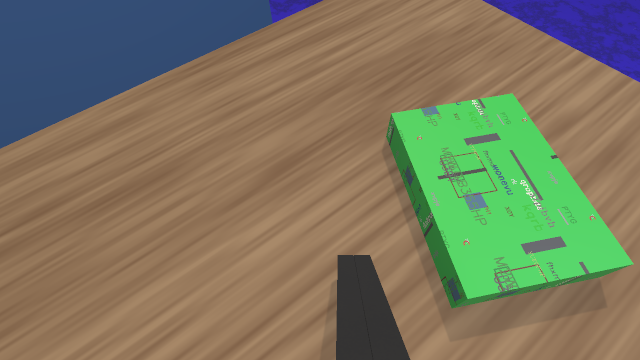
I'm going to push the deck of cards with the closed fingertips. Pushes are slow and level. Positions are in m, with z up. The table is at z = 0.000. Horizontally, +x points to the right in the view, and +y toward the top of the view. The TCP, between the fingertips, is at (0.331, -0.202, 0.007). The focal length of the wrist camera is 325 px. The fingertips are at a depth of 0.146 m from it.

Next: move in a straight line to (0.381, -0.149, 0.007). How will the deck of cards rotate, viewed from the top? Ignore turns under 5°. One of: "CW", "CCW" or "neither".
CW

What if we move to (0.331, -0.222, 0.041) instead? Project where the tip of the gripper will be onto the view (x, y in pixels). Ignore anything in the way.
(362, 298)

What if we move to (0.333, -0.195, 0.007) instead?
(357, 253)

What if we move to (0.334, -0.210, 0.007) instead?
(362, 287)
